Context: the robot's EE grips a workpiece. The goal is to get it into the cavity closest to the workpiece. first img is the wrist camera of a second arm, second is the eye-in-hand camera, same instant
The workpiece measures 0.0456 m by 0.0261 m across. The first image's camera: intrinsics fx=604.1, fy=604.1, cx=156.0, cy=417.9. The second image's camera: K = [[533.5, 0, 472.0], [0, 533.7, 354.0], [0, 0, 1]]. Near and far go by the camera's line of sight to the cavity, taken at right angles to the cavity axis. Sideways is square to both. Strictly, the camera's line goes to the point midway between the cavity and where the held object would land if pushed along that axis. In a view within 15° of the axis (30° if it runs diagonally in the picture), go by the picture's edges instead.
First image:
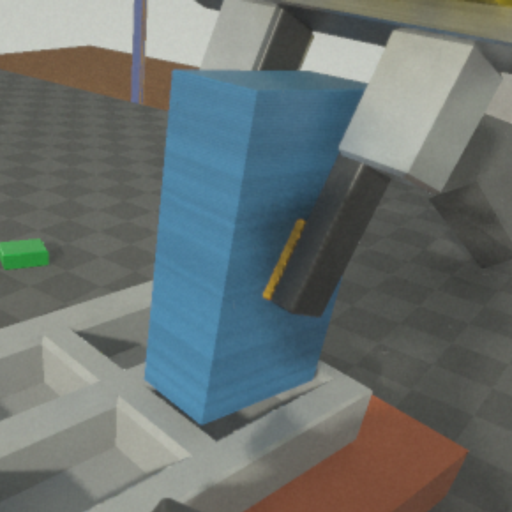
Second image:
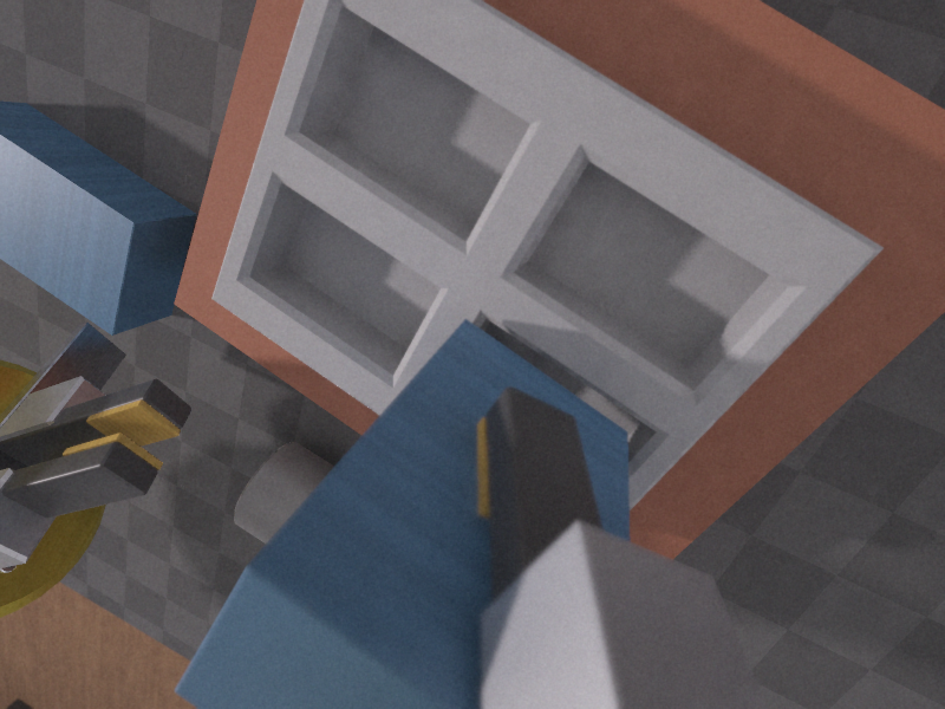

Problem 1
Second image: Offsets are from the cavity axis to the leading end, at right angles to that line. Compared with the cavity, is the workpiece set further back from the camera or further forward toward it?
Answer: Further forward

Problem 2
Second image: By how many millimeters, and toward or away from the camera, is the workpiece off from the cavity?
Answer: 0.6 mm toward the camera.

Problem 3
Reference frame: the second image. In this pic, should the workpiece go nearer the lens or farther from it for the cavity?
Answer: Farther

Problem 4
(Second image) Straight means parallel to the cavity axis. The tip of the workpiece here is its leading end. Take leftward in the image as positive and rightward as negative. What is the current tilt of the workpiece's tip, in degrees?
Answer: 3°

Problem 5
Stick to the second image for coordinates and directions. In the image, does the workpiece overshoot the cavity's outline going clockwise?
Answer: Yes.

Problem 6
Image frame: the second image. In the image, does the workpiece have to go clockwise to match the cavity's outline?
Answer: No.

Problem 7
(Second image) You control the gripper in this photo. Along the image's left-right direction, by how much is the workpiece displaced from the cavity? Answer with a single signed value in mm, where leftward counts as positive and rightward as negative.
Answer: +5.3 mm

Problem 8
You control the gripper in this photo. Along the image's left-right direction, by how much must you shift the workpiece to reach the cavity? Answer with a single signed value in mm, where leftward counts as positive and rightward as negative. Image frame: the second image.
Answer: -5.3 mm

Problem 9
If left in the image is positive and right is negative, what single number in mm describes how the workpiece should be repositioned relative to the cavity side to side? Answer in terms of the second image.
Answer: -5.3 mm
